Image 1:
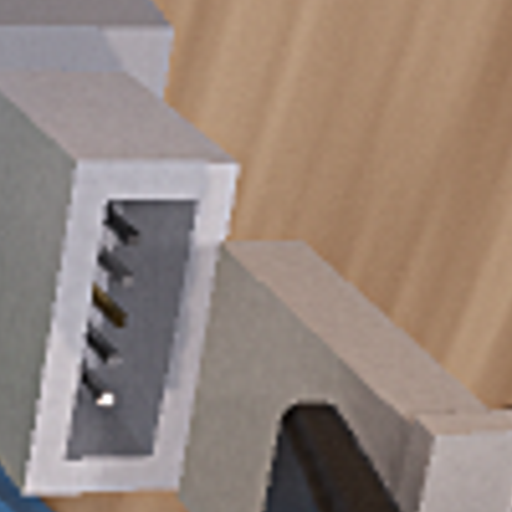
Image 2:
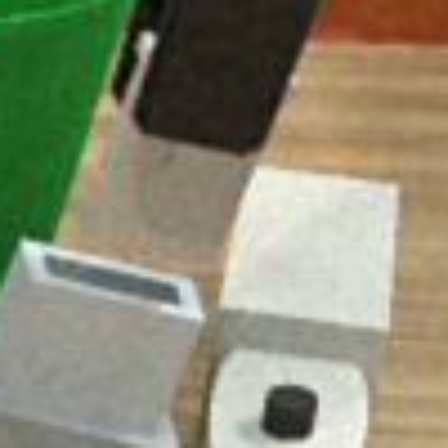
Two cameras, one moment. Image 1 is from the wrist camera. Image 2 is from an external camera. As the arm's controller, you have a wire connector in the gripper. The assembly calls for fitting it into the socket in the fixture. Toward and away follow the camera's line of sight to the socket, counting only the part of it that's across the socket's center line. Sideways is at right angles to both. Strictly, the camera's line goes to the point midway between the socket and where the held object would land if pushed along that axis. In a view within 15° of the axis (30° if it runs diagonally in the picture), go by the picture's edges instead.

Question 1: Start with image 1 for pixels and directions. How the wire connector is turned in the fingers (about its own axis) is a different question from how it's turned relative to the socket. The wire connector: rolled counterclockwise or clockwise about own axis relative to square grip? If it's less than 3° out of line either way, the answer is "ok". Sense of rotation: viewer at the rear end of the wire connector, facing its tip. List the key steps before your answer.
Across its tip, its midline runs from (213, 491) to (257, 238)
Square in the fingers, that would run from (214, 491) to (257, 238)
So it's rolled about 0°
So: ok
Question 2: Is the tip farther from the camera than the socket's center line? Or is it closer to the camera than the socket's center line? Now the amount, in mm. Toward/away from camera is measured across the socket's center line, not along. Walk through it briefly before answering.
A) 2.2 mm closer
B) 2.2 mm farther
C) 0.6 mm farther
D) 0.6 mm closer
Image 1: tip at (236, 368), socket at (130, 331)
Image 2: tip at (143, 246), socket at (112, 279)
Let g be the gap along the axis, d the offset away from image 1's camera, and s the offset downward in image 1
s ≈ -2.8 mm
In image 1 it looks 5.5 mm out along the axis: 0.57 g + 0.82 d + 0.02 s = 5.5
In image 2 it looks 4.8 mm out along the axis: 0.92 g - 0.37 d + 0.16 s = 4.8
Solving: g = 6.6 mm, d = 2.2 mm
So: B
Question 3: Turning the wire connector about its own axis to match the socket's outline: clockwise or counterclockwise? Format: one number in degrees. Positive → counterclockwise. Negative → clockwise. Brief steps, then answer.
Across its tip, its midline runs from (213, 491) to (257, 238)
Matched to the socket, that would run from (210, 491) to (261, 238)
So it's rolled about 2° counterclockwise
So: -2
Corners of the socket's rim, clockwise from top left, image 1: (107, 199), (198, 199), (152, 456), (63, 460)
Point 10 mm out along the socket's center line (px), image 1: (203, 409)
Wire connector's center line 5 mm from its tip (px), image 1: (275, 409)
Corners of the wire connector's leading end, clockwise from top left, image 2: (74, 222), (205, 250), (212, 270), (81, 241)
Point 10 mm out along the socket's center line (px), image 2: (143, 205)
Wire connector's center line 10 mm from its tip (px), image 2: (174, 169)
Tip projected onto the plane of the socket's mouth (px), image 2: (122, 295)
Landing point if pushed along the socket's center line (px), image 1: (187, 318)
